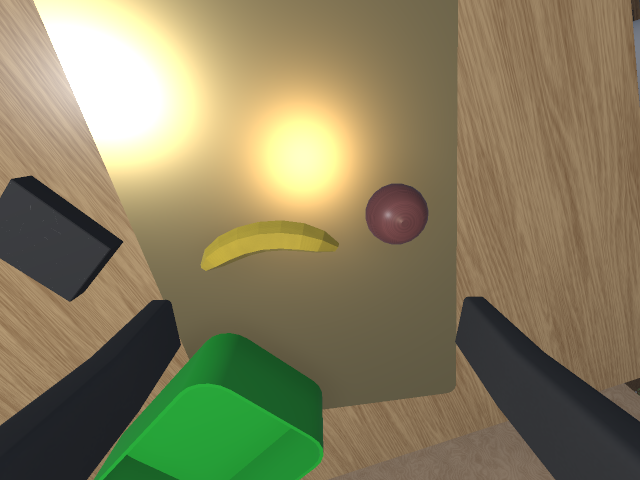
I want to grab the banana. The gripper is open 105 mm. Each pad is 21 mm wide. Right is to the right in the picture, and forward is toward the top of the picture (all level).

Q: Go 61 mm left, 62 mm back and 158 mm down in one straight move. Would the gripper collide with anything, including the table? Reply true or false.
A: false
